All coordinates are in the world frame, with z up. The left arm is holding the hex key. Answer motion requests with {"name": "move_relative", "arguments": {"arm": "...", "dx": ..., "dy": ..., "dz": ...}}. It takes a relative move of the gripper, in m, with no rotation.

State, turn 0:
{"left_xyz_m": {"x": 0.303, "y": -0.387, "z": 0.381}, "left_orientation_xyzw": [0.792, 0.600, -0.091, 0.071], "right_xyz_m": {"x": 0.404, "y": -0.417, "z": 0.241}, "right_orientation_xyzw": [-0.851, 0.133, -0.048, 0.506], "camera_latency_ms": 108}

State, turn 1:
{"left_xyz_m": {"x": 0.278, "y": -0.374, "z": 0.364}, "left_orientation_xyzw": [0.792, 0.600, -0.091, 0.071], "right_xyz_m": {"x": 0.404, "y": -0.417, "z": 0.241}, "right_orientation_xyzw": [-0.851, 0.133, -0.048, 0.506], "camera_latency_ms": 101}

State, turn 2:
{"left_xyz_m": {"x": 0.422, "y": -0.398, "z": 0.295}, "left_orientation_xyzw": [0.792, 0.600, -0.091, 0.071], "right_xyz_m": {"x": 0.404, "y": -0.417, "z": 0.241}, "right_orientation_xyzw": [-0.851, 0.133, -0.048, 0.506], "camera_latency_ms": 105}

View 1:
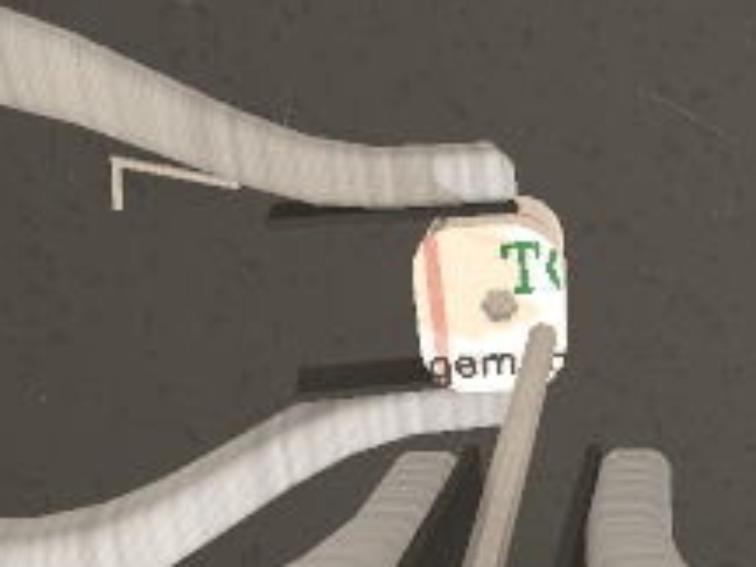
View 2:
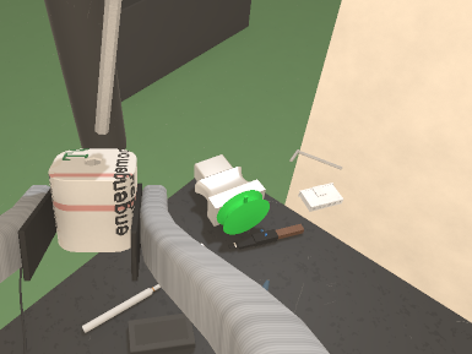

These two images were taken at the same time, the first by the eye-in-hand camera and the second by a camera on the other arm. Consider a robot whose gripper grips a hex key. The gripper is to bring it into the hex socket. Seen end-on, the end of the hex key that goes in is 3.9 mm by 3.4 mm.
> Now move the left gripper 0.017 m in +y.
{"name": "move_relative", "arguments": {"arm": "left", "dx": 0.000, "dy": 0.017, "dz": 0.000}}

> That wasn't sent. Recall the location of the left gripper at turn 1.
{"x": 0.278, "y": -0.374, "z": 0.364}

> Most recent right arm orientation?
[-0.851, 0.133, -0.048, 0.506]
